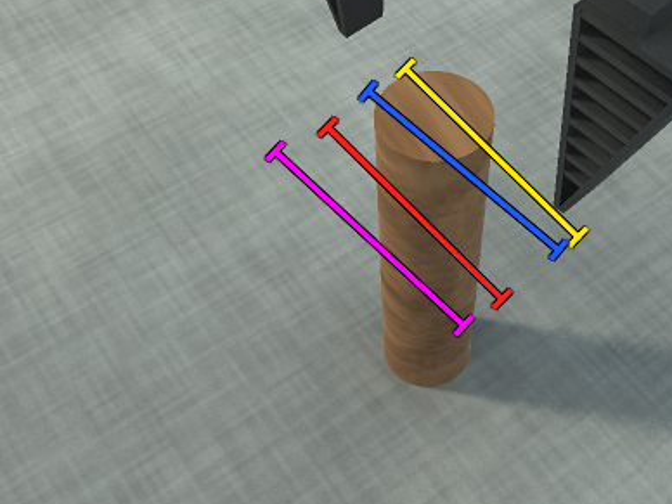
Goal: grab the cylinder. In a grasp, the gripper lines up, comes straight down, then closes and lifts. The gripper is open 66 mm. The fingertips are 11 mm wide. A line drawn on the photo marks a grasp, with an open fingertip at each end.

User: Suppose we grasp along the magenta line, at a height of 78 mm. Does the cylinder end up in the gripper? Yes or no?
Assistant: No
